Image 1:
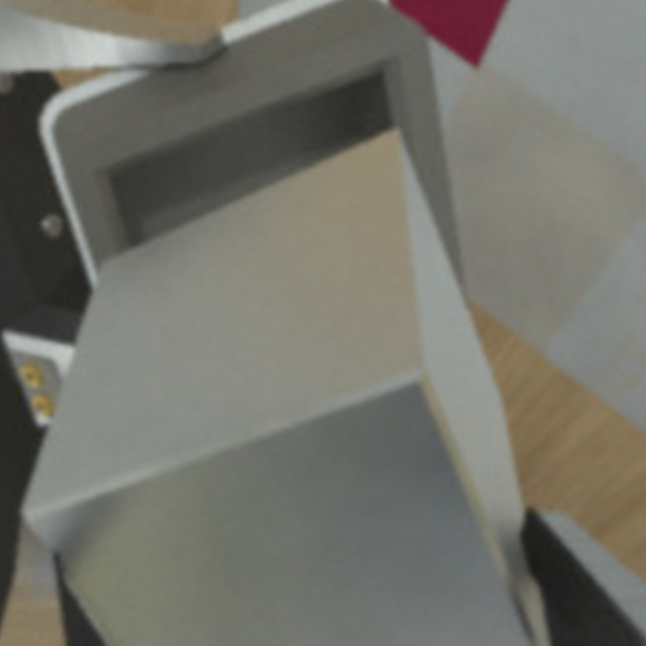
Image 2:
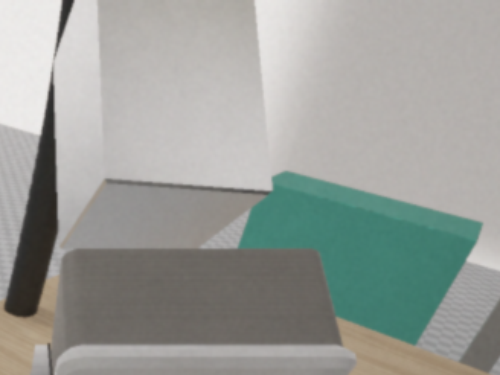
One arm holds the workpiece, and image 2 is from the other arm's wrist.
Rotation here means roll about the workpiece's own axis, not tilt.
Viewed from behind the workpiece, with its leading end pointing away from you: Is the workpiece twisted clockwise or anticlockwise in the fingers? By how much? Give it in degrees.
31 deg anticlockwise

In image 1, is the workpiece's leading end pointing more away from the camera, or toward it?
away

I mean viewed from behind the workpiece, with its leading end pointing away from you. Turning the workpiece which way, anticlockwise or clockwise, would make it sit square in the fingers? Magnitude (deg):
31 deg clockwise
